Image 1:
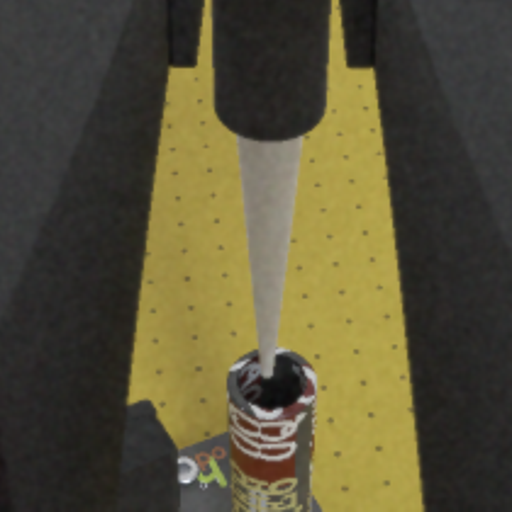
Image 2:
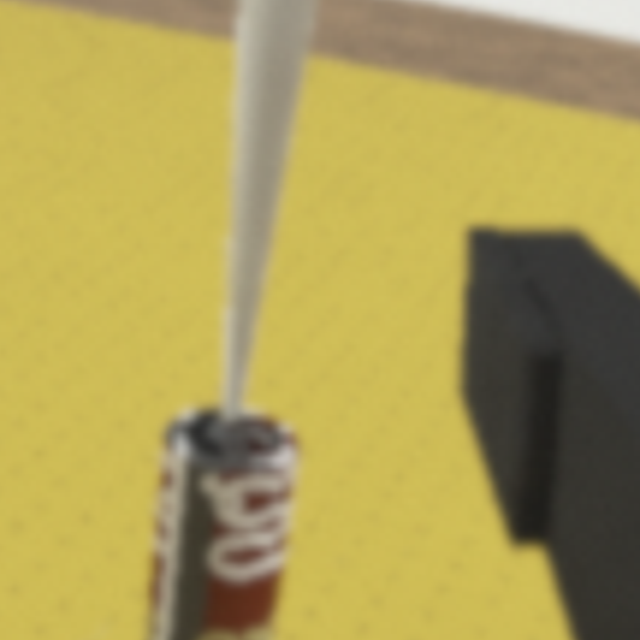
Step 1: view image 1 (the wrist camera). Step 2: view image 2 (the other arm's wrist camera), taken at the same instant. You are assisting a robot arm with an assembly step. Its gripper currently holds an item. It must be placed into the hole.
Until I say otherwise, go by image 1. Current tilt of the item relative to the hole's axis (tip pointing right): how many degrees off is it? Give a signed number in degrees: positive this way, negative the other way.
-0.3
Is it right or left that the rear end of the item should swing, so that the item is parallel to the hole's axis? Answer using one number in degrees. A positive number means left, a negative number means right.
0.3
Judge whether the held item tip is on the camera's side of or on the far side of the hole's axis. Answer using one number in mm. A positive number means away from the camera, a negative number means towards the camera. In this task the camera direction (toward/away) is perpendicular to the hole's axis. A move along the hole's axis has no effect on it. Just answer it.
0
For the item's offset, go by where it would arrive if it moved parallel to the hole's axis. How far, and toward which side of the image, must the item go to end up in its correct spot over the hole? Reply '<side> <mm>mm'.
right 1mm
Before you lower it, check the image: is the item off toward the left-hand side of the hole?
Yes
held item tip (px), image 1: x=266, y=372
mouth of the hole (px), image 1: x=272, y=381
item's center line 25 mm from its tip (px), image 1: x=268, y=263
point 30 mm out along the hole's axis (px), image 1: x=272, y=249
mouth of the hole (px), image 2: x=232, y=435
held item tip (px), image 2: x=231, y=418
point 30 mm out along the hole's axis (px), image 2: x=266, y=134
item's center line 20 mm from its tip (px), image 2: x=253, y=218
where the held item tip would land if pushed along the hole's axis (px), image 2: x=228, y=438
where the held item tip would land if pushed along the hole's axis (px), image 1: x=266, y=381
